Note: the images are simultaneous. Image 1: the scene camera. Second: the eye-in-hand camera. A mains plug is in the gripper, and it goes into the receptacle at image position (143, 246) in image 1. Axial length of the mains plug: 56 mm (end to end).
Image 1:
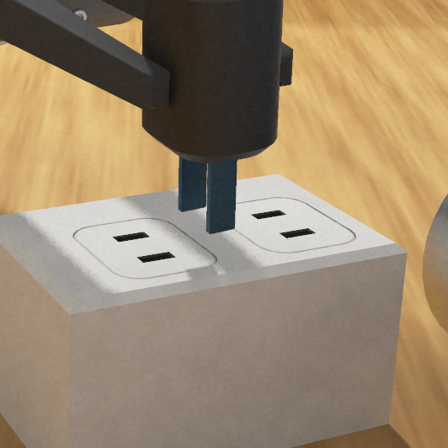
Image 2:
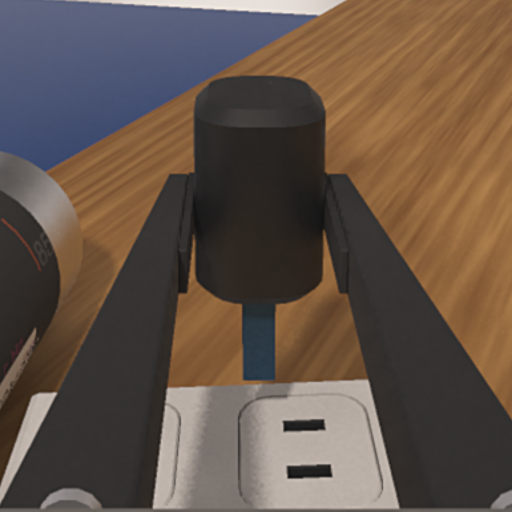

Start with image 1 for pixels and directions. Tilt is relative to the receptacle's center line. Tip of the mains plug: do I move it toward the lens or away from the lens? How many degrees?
Toward the lens, 3°

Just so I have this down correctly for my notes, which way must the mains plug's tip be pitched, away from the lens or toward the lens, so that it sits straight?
Toward

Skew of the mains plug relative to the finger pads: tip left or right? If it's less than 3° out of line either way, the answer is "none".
none

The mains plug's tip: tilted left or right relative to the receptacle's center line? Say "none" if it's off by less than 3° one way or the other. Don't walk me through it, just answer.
none

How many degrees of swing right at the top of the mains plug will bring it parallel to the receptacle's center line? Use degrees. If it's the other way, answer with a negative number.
1

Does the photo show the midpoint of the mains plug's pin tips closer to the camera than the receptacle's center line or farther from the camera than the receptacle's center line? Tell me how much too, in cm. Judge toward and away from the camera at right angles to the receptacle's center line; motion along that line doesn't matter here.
closer, 0.7 cm

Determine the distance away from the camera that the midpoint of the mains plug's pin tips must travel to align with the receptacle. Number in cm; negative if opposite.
0.7
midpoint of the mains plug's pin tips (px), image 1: (206, 220)
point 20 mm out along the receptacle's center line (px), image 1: (146, 164)
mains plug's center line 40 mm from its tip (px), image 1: (210, 46)
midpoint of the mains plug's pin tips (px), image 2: (257, 361)
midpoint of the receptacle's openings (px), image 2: (306, 447)
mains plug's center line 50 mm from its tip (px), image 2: (258, 122)
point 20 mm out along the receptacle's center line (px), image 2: (303, 352)
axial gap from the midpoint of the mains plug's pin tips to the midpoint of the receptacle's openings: 1.0 cm
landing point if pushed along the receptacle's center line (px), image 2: (259, 405)
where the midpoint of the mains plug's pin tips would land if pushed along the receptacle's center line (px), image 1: (203, 262)
